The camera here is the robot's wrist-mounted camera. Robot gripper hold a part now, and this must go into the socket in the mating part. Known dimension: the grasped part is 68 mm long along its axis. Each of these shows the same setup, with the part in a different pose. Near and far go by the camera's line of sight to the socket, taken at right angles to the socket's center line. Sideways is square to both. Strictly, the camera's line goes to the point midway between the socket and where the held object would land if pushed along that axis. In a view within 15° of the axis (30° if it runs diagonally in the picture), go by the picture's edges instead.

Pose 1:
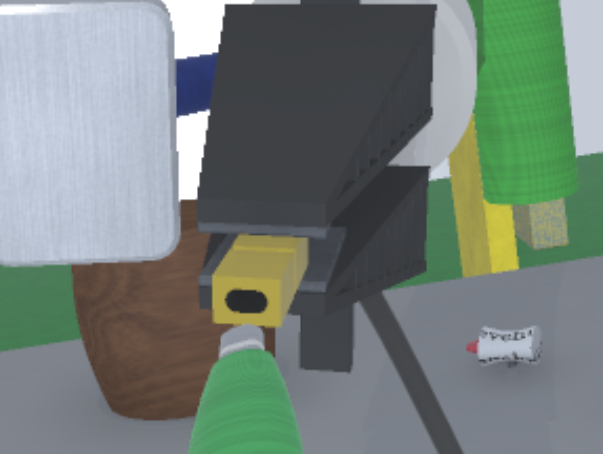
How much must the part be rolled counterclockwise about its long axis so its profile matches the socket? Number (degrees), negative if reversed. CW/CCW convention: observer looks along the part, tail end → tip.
-16
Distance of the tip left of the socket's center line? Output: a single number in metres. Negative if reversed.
-0.001

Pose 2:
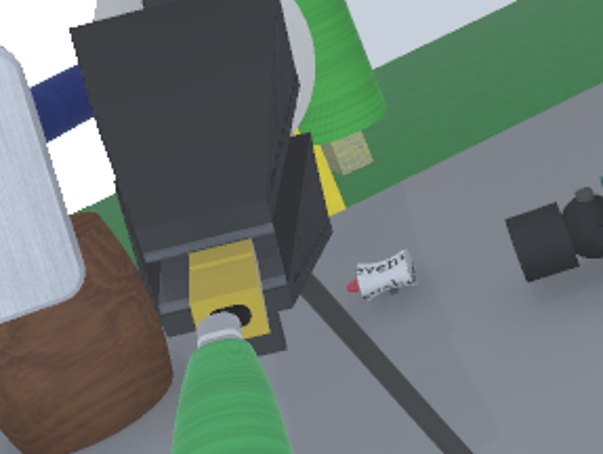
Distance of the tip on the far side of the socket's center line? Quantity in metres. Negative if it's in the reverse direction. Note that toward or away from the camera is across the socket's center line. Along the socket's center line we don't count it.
-0.003
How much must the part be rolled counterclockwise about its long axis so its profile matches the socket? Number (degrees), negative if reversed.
0
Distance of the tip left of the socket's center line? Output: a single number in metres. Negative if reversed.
+0.001

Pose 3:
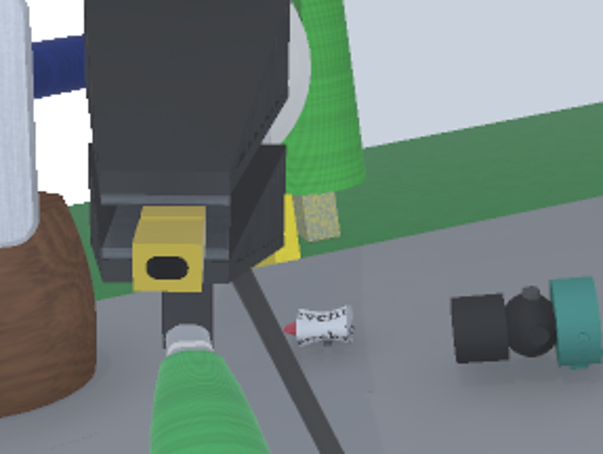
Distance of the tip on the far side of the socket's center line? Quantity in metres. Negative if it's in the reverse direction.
+0.003
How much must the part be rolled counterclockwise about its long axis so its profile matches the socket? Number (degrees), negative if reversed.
-2
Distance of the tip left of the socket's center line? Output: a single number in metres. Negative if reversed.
-0.003

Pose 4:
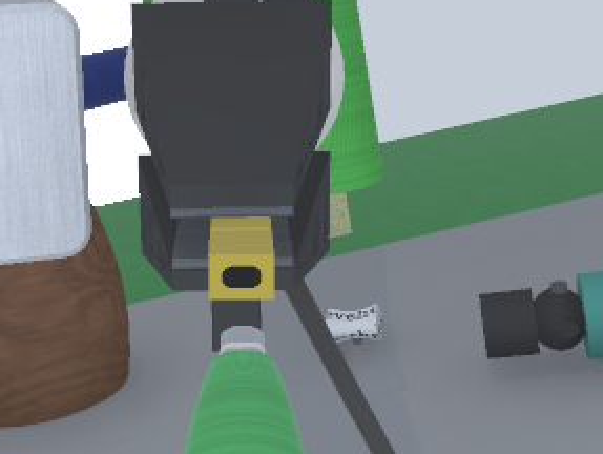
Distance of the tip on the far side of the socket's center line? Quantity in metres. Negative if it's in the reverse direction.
0.000
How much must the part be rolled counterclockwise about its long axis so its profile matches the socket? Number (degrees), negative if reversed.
0
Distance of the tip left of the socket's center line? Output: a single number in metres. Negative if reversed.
0.000

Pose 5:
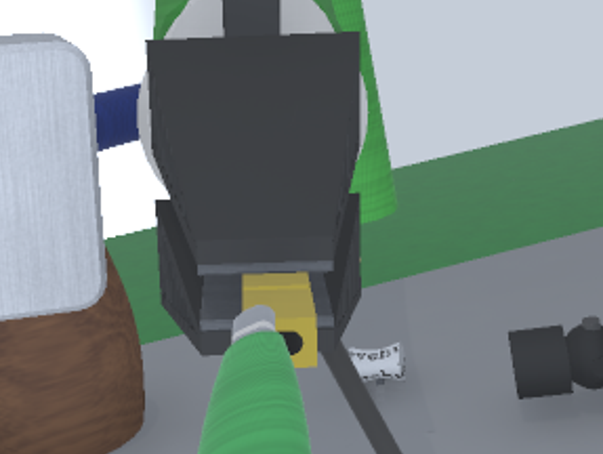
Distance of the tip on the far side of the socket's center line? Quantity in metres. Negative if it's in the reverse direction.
-0.005
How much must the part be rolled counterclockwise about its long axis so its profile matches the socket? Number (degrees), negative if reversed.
-25
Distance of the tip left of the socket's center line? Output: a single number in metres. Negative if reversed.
+0.003

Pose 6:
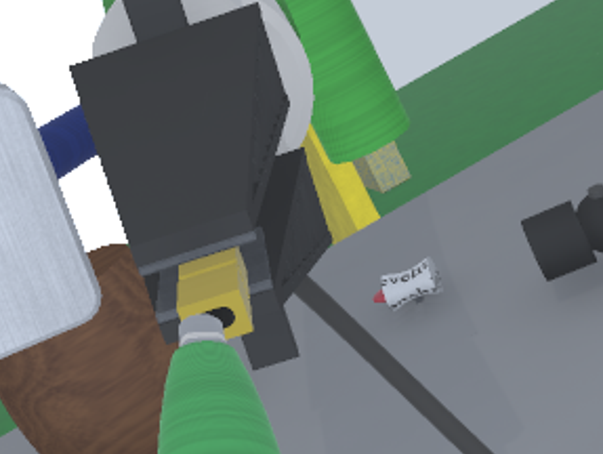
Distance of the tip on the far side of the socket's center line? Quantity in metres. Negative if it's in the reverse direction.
-0.007
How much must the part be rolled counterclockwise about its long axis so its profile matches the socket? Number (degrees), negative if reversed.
+17
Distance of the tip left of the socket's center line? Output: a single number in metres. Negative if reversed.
+0.002

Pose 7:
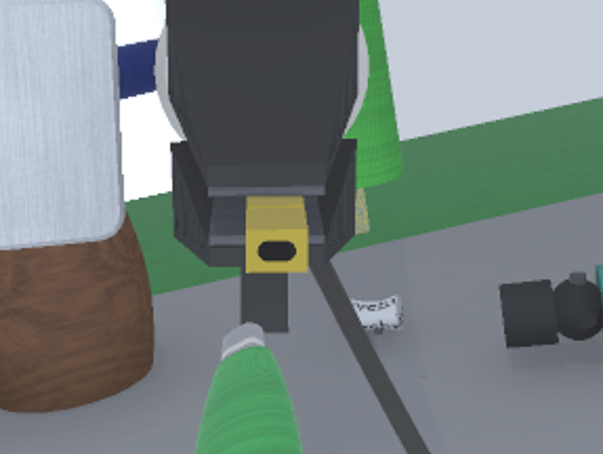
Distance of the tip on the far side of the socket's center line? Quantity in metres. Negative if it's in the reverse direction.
0.000
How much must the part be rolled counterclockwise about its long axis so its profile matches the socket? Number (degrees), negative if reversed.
-29
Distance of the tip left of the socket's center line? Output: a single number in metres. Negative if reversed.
+0.004

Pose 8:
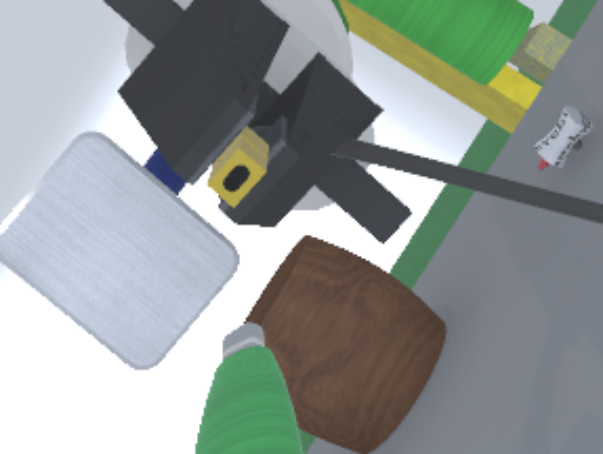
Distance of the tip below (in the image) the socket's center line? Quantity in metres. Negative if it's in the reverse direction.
+0.003
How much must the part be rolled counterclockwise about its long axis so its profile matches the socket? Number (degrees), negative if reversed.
+19
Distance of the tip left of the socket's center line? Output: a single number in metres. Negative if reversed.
-0.004
